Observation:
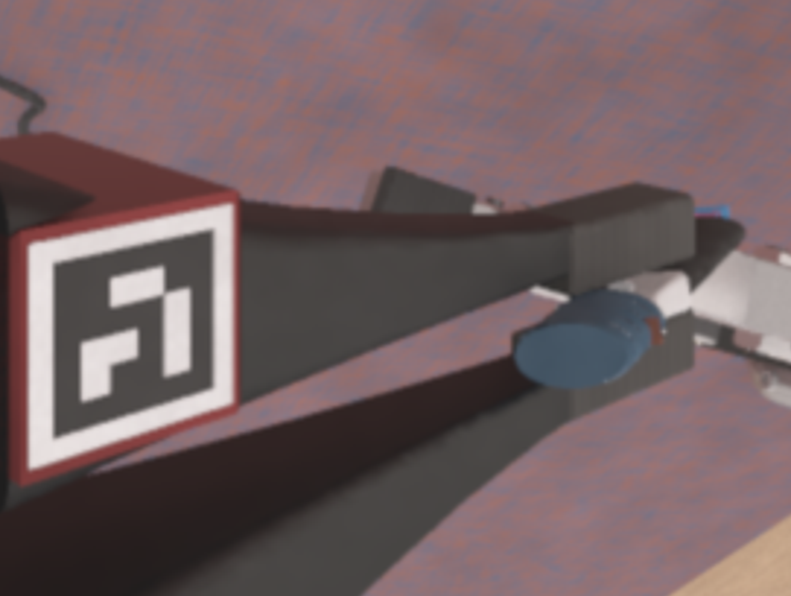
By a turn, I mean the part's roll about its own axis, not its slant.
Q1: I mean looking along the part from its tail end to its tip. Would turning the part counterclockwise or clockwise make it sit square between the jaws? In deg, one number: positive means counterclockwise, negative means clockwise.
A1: -9.4
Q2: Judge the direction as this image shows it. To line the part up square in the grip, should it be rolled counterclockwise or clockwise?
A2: Clockwise
